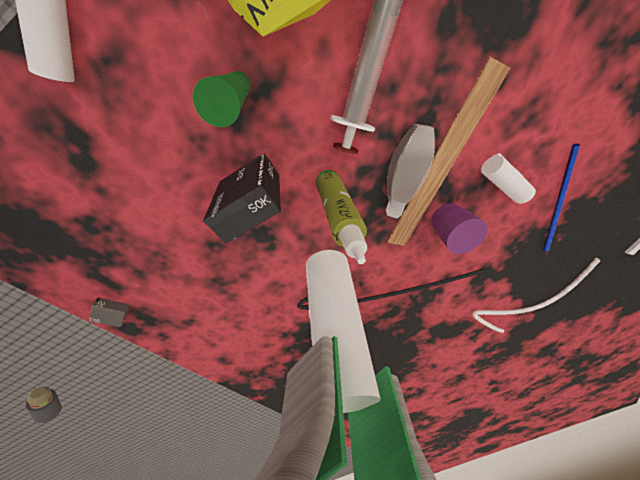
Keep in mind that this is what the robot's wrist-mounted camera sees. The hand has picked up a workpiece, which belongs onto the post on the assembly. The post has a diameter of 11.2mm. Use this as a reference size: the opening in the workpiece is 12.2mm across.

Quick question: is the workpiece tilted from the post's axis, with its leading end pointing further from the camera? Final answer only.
No

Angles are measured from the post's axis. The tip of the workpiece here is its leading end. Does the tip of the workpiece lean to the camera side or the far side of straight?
It leans to the camera side, by 9°.

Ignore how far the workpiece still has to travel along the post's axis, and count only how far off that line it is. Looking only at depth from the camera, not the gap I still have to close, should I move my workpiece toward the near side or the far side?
Toward the far side.

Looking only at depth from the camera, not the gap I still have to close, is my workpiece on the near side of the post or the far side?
It's on the near side.

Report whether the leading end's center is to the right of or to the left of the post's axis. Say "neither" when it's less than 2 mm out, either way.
Left

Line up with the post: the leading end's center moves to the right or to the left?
Right
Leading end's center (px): [326, 263]
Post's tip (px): [361, 261]
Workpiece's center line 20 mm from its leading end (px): [334, 311]
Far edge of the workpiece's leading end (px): [331, 275]
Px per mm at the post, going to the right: 2.3
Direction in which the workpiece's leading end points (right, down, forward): [-0.12, -0.72, 0.68]
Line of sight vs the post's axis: 42°
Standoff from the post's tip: 12.5 mm
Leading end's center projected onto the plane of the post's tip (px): [321, 244]
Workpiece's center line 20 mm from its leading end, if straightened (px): [336, 304]
